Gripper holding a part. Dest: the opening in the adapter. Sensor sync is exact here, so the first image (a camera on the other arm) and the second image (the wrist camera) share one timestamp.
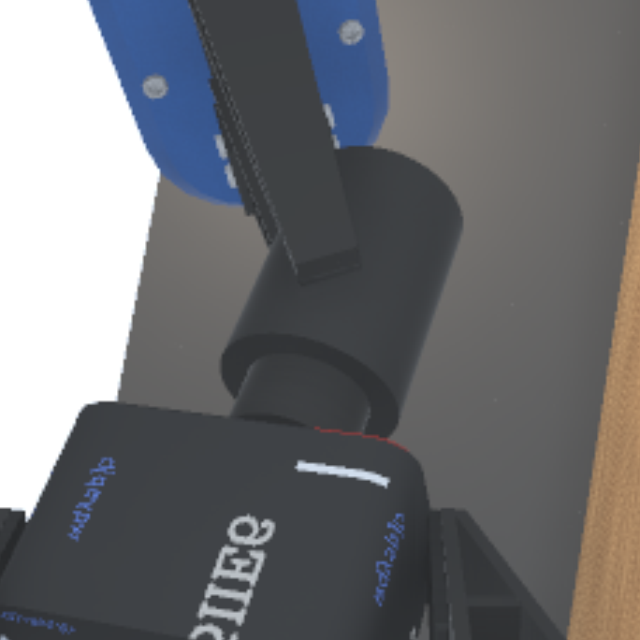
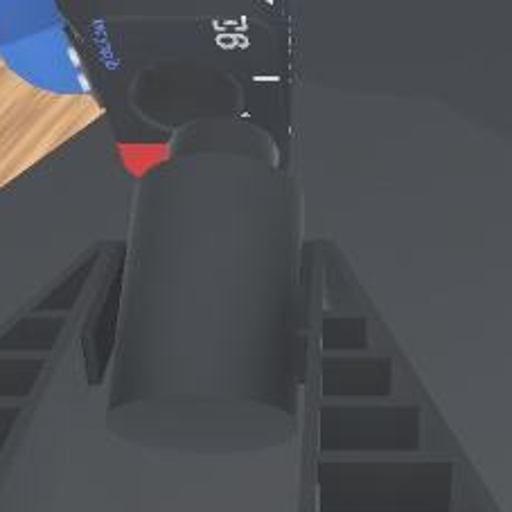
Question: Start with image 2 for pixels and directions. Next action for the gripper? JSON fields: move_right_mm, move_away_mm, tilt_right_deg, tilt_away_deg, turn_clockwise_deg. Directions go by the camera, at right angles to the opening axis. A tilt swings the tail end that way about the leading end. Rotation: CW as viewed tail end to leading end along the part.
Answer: {"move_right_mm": -6.6, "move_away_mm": -0.4, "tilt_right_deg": -1, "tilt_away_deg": -2, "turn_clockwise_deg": 0}
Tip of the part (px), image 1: (286,450)
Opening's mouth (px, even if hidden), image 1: (244,477)
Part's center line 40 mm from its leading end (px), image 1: (370,236)
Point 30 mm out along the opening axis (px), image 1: (309,298)
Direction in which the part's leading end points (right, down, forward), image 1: [-0.28, 0.79, -0.54]
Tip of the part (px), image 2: (223,147)
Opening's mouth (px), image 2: (186,100)
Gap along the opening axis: 8.6 mm
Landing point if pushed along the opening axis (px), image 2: (226,106)
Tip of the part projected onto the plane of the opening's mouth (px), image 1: (267,505)
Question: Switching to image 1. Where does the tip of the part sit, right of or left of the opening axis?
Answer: Right
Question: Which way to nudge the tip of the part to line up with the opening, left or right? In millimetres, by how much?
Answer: Left, 4.0 mm
